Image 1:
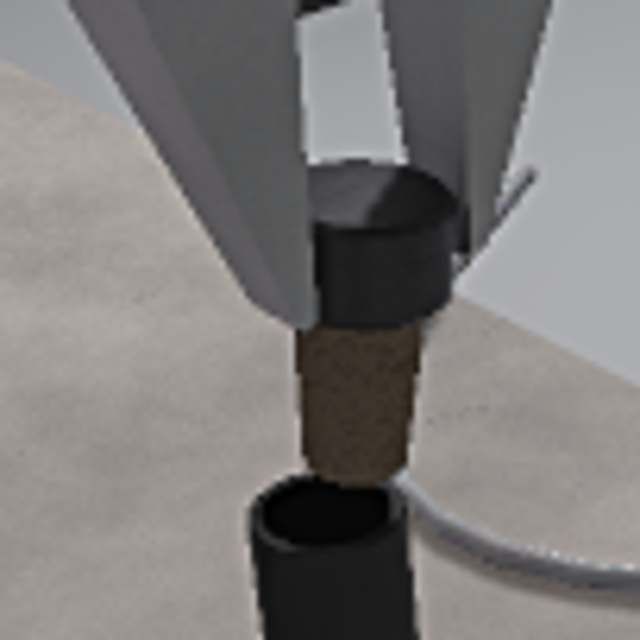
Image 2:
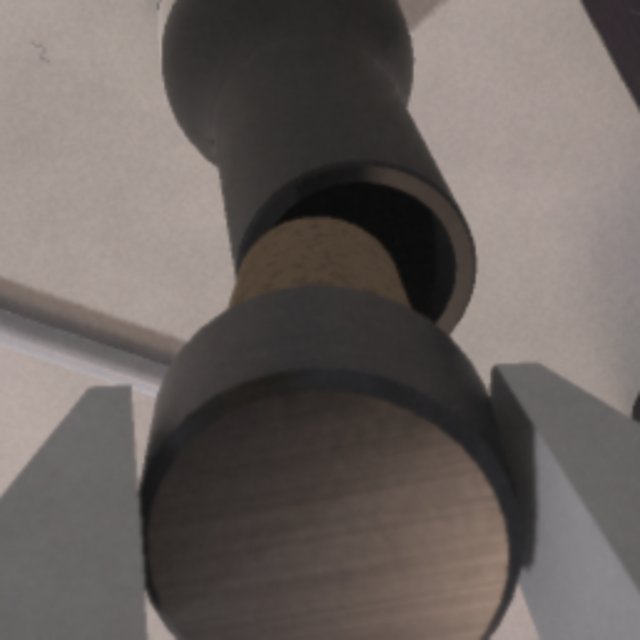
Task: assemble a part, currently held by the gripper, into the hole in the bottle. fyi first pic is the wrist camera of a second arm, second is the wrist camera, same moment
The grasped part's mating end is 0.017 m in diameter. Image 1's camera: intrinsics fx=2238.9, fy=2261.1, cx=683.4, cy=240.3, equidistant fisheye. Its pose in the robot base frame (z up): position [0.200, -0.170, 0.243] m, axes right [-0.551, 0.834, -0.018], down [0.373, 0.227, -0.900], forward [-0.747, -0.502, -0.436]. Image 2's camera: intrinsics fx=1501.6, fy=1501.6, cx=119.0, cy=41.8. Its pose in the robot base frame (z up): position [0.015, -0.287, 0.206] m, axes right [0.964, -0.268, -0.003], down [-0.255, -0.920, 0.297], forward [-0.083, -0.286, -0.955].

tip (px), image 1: (354, 458)
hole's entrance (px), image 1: (326, 509)
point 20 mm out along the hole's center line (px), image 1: (311, 378)
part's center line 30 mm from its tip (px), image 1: (361, 249)
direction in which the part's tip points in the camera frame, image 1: [-0.09, 0.91, 0.40]
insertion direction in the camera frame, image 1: [0.02, 0.90, 0.44]
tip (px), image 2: (317, 293)
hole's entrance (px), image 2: (356, 273)
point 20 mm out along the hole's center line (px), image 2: (395, 389)
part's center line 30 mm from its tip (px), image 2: (323, 483)
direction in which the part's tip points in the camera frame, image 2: [0.11, -0.26, 0.96]
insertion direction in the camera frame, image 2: [0.00, -0.30, 0.95]
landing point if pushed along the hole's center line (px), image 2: (308, 258)
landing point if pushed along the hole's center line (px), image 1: (359, 502)

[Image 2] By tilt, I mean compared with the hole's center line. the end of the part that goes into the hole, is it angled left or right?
right

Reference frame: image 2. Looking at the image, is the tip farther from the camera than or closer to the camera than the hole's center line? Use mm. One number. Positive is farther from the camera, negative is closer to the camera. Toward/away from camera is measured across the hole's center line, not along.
-3

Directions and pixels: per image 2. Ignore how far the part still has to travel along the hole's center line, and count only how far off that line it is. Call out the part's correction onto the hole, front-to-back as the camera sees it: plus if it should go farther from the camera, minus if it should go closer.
+3 mm

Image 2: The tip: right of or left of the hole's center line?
left

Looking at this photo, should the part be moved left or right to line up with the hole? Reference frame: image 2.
It should be moved right.

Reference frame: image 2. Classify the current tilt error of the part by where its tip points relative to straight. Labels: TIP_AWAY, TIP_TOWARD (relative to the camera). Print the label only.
TIP_AWAY

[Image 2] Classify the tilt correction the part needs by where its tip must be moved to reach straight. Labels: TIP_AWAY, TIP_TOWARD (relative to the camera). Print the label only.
TIP_TOWARD
